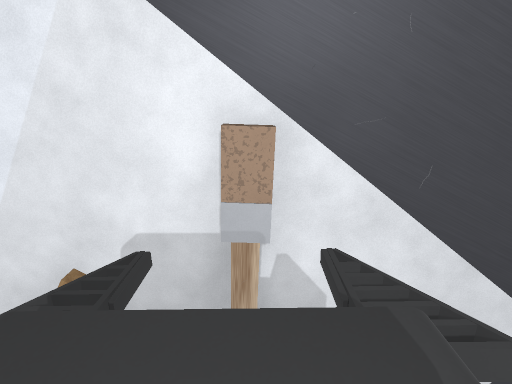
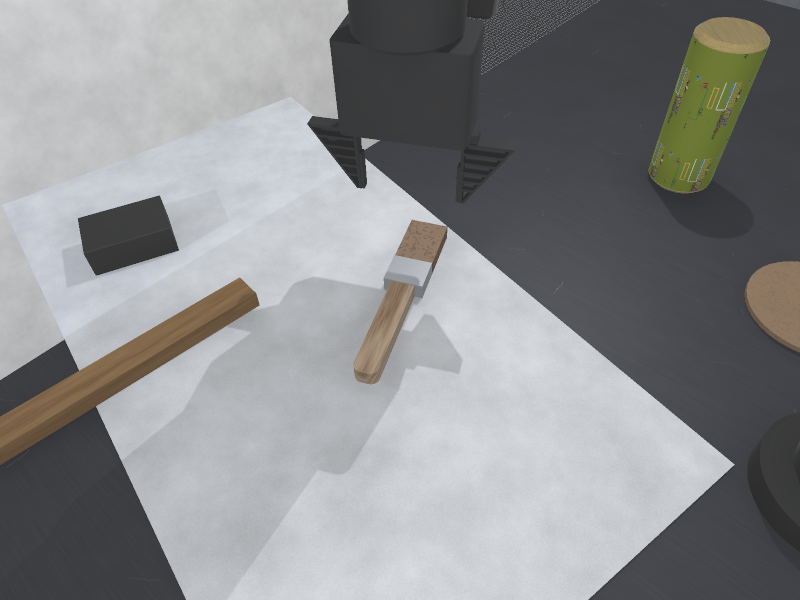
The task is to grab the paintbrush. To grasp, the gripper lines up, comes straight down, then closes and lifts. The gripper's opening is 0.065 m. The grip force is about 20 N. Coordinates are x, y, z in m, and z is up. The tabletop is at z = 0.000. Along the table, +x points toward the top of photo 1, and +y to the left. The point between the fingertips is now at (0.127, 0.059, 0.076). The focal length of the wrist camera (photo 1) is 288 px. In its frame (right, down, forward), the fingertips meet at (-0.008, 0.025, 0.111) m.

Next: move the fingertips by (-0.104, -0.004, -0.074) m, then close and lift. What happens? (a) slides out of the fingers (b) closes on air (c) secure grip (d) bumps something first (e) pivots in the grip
c
